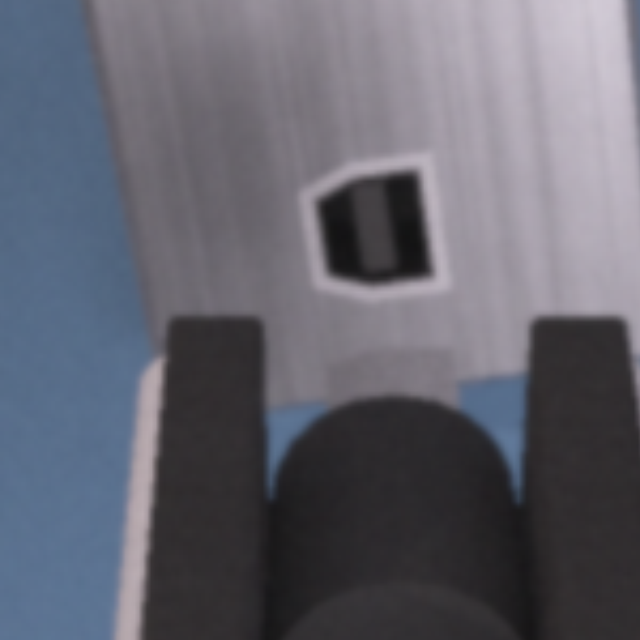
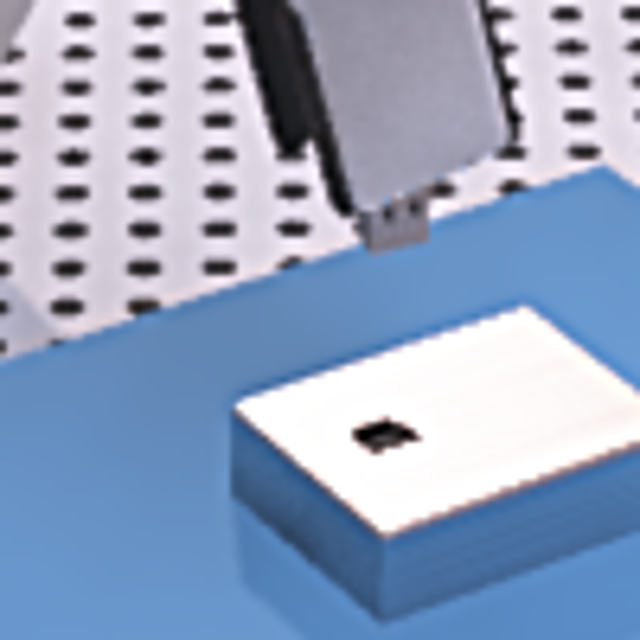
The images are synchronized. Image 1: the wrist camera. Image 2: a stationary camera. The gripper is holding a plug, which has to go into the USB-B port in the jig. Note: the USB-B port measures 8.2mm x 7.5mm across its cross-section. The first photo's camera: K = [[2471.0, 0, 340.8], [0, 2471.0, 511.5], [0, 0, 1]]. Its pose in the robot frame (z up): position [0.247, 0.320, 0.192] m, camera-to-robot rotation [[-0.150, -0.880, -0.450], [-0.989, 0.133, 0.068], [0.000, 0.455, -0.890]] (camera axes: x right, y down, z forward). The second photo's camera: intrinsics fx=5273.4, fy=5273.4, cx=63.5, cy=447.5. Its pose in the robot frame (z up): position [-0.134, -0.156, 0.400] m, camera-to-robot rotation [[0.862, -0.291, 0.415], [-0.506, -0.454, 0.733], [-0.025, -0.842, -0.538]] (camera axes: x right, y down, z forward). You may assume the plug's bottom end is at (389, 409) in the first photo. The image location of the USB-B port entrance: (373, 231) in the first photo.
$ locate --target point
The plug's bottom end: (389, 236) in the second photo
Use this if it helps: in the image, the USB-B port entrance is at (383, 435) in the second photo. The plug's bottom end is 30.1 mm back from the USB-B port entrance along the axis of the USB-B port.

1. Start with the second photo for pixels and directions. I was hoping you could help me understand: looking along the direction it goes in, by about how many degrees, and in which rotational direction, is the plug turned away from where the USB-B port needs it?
9° clockwise
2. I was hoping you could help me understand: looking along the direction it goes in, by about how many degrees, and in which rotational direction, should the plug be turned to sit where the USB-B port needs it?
9° counterclockwise
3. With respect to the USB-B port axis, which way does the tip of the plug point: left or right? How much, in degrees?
0°
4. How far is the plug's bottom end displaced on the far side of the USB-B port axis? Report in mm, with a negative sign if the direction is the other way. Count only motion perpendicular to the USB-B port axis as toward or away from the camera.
-0.4
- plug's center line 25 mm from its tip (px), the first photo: (398, 622)
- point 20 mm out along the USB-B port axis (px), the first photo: (377, 345)
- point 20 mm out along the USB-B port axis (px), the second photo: (384, 303)
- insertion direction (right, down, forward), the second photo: [0.03, 0.84, 0.54]
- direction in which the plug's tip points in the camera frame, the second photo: [0.03, 0.84, 0.54]
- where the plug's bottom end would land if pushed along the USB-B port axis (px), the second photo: (387, 436)
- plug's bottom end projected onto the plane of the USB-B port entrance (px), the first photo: (381, 226)
